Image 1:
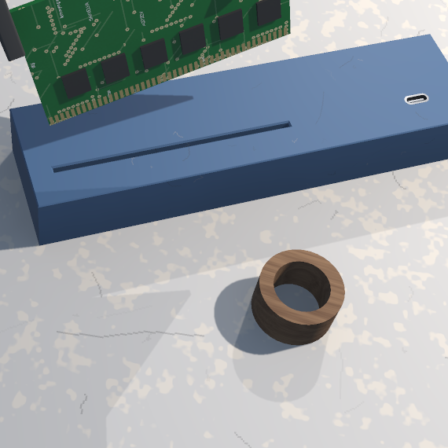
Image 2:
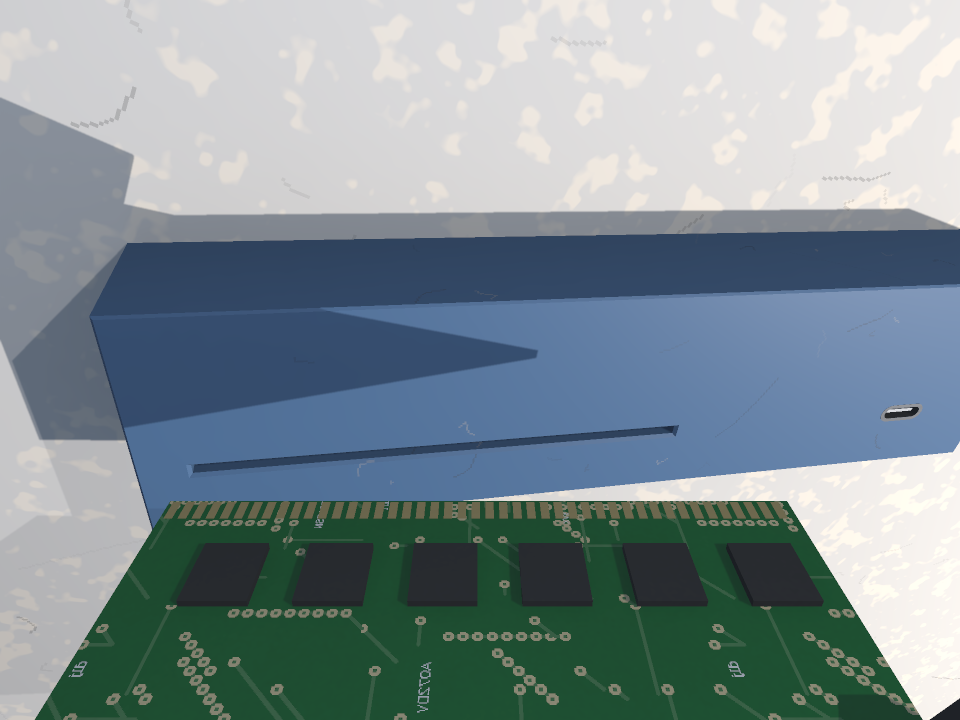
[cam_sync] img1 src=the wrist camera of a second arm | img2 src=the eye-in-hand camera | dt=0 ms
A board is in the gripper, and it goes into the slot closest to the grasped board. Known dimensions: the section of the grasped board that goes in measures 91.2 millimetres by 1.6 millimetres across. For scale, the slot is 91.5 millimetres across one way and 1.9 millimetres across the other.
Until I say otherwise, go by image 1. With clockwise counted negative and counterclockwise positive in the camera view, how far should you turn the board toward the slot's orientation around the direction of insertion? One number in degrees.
-3.5°

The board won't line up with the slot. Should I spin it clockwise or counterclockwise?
Spin it 3.5° clockwise.

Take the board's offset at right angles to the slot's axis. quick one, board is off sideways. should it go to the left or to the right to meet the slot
to the right

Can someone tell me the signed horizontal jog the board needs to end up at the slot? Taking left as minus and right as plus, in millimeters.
+5 mm

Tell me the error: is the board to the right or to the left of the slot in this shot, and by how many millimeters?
To the left, 5 millimeters

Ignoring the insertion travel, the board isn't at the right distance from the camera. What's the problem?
It's too far from the camera.

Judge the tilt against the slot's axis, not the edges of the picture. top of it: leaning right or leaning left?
left
